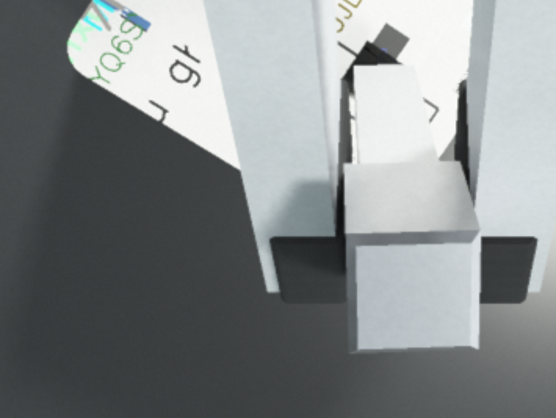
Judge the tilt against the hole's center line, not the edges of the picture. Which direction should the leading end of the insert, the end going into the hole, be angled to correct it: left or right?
left
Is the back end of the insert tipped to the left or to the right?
left
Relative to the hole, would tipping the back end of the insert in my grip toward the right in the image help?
Yes
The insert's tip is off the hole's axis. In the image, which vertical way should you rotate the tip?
Down
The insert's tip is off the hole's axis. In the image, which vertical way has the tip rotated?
Up
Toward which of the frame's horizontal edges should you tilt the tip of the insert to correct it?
Toward the bottom edge
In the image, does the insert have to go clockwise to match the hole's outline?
Yes.
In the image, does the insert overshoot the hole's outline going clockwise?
No.
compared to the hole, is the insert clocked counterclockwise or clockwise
counterclockwise
